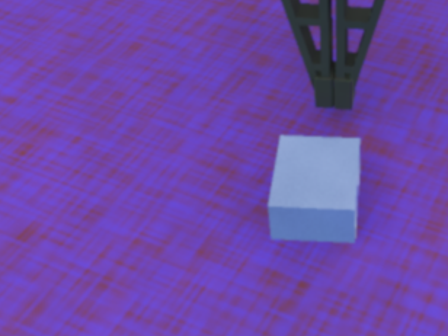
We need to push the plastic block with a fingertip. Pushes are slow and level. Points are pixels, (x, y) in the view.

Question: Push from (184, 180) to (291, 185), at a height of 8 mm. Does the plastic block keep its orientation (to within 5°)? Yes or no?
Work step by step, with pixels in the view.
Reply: In the view, it goes mostly right.
The center of mass is at (316, 187).
The push's line passes through the center of mass.
Pushing right, through the center of mass, slides it with almost no turn.
Answer: Yes
